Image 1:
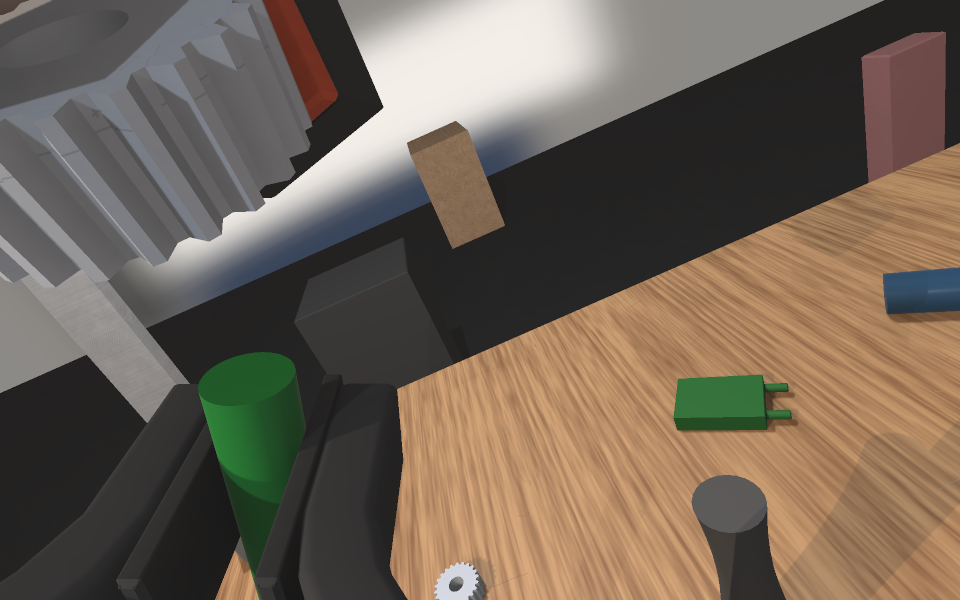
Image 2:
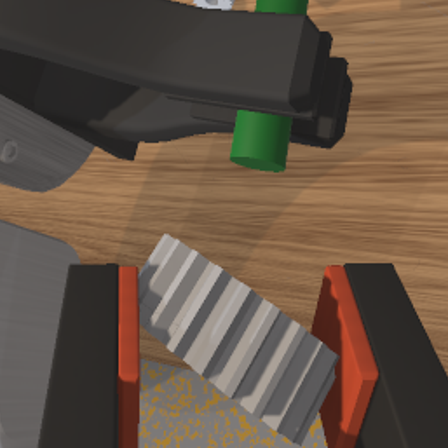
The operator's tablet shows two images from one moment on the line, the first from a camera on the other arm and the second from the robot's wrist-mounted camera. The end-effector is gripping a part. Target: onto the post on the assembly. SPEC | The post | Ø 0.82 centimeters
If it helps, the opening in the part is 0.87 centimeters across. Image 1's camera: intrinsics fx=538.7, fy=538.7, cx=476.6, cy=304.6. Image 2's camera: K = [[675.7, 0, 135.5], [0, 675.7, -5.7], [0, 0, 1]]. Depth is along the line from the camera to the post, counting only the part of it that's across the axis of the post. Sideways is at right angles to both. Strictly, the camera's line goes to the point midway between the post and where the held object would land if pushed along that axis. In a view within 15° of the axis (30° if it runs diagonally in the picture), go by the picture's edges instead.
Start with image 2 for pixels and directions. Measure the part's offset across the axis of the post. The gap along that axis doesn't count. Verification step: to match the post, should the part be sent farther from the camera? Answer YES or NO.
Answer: YES
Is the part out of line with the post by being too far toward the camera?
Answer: Yes
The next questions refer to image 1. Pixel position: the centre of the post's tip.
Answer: [247, 377]
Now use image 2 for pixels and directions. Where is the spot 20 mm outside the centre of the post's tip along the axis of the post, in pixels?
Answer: [234, 309]
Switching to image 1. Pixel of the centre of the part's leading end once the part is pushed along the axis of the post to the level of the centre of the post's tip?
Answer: [204, 354]
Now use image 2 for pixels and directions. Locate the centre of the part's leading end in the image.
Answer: [249, 295]
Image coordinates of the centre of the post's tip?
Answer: [257, 164]
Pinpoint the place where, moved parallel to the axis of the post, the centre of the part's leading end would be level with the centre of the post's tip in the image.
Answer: [269, 157]
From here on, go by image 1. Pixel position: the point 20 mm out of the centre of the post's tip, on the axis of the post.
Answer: [195, 153]
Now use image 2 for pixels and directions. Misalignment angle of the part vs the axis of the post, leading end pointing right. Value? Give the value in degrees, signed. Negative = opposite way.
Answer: +22
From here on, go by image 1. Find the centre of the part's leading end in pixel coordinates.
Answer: [153, 168]
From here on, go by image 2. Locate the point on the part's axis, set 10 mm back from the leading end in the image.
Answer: [207, 367]
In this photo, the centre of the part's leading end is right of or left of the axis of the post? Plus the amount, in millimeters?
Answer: right, 2 mm
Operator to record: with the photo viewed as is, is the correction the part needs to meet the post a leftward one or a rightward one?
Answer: Leftward
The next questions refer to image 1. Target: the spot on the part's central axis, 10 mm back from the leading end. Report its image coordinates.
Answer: [66, 42]
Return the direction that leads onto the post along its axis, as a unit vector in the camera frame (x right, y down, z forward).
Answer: [-0.01, 0.88, 0.47]
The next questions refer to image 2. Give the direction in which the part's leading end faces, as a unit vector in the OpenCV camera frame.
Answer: [0.57, -0.76, 0.30]
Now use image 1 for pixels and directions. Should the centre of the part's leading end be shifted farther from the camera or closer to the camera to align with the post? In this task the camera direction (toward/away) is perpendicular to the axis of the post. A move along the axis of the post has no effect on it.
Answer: closer
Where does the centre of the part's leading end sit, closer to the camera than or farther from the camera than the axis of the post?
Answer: farther
